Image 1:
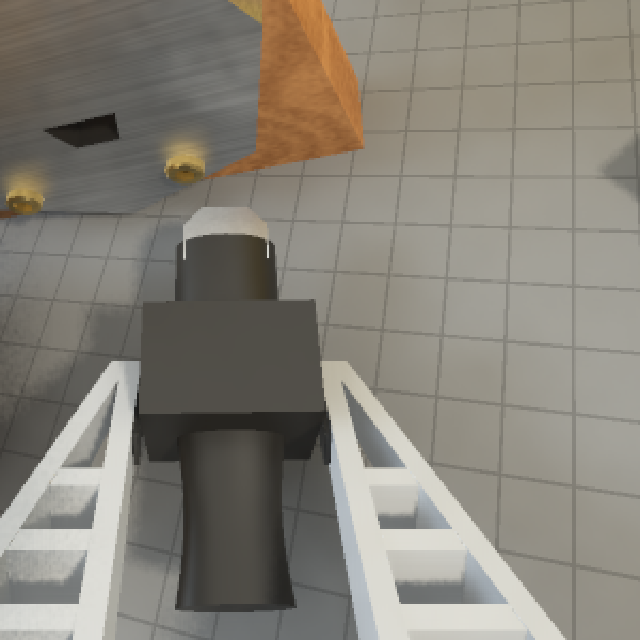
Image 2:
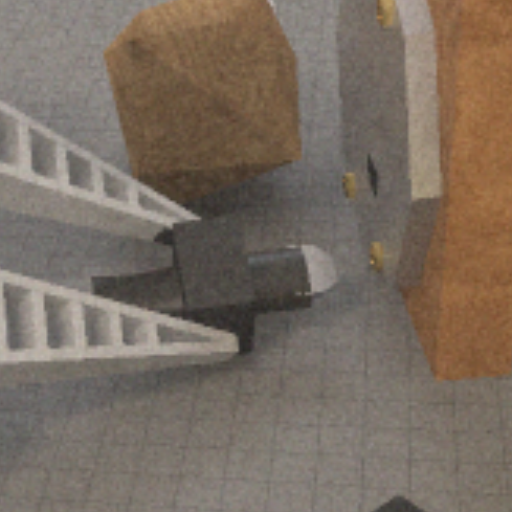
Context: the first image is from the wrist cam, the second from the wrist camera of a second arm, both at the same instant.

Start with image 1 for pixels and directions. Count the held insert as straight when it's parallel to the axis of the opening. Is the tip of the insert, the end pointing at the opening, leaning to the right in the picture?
No
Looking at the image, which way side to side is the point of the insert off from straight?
Left
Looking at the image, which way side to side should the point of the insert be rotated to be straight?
Right
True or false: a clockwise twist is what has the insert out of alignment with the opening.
True
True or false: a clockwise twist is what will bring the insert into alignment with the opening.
False
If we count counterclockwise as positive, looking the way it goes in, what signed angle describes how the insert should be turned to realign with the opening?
22.9°
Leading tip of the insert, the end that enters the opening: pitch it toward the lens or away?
Toward the lens
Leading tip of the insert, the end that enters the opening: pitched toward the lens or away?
Away
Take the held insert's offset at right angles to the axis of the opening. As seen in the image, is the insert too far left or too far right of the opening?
Too far right
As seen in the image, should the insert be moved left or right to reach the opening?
Left
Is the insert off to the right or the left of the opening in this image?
The right
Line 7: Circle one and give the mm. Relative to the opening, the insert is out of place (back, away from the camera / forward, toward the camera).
Back, away from the camera, 1.2 mm
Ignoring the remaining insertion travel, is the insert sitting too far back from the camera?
Yes.
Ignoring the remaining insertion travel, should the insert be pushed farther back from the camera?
No.
